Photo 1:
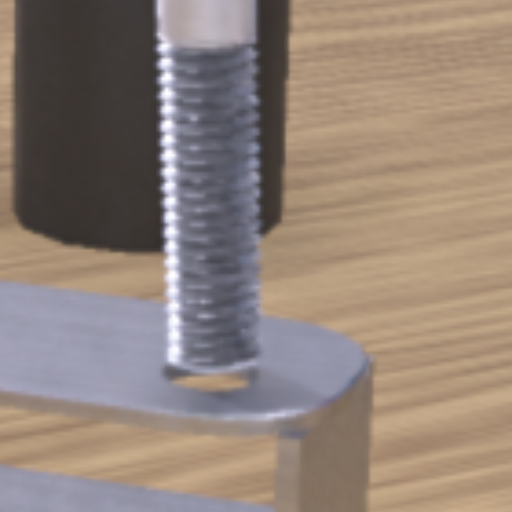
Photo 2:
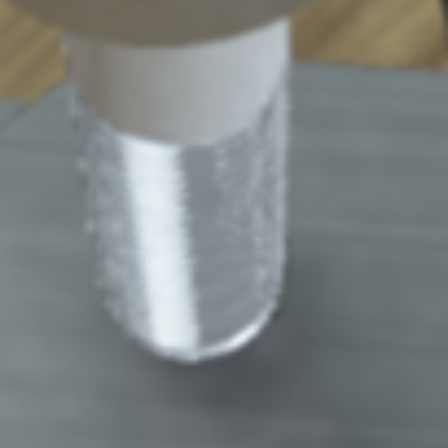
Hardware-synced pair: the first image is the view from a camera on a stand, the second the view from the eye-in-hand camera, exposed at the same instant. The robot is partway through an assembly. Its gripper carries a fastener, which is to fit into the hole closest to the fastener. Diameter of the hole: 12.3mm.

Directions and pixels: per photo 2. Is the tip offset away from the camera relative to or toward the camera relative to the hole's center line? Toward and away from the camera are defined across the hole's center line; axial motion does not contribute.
Toward
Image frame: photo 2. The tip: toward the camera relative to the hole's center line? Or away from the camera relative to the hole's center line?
Toward
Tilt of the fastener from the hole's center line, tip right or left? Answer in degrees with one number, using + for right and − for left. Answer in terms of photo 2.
-3
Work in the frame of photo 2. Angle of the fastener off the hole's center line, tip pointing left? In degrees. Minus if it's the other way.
3
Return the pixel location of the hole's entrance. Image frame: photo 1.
(211, 372)
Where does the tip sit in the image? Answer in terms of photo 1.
(216, 359)
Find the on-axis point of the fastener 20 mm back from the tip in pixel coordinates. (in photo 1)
(212, 204)
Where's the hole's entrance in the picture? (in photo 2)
(197, 267)
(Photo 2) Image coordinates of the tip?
(189, 272)
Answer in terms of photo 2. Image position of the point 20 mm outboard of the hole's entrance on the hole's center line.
(173, 167)
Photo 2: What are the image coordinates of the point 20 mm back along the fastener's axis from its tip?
(183, 170)
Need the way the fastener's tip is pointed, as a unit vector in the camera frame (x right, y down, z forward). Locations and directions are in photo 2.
[0.07, 0.41, 0.91]
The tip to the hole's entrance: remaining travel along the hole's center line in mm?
2 mm
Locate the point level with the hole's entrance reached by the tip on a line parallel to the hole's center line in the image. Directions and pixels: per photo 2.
(191, 279)
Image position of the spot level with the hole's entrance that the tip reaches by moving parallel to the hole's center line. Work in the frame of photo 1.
(215, 371)
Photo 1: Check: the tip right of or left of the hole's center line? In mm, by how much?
Right, 1 mm
